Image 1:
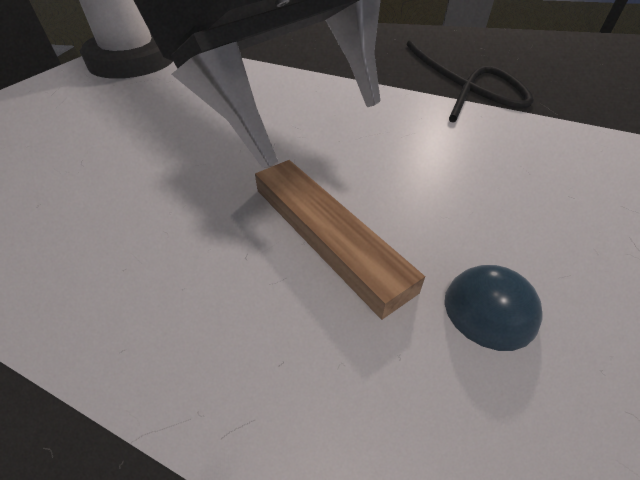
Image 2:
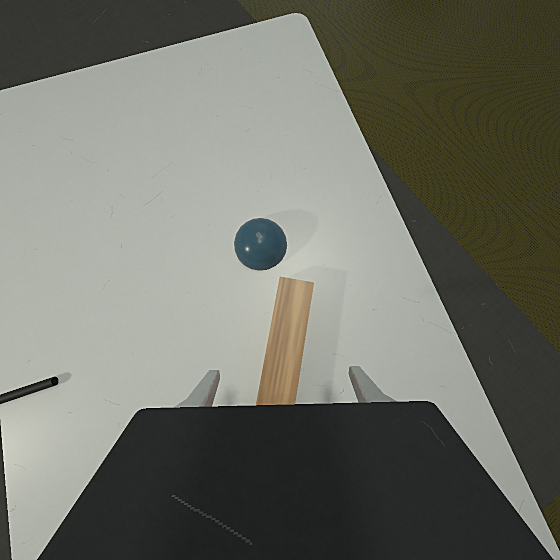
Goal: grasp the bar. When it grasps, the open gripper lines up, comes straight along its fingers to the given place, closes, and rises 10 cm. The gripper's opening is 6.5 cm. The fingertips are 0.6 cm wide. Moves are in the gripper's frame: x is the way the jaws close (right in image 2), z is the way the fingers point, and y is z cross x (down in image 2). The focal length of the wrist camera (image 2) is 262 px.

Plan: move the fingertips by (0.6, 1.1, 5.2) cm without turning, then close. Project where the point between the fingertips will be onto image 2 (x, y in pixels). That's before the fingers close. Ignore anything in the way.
(291, 338)

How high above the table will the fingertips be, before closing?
1.8 cm

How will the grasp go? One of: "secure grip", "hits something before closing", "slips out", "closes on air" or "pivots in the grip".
closes on air

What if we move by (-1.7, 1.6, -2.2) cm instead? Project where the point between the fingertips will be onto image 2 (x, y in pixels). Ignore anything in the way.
(247, 436)

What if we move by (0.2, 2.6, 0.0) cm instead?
(289, 413)

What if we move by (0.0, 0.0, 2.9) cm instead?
(283, 342)

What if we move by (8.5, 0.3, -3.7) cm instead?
(514, 436)
